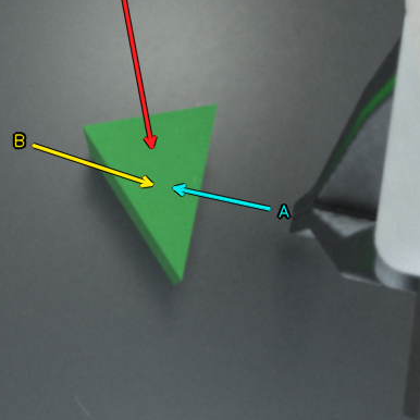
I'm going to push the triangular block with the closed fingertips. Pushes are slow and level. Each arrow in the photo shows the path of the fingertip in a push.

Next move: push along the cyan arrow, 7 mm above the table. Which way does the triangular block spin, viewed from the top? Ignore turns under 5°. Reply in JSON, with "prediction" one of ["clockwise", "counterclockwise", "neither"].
{"prediction": "neither"}
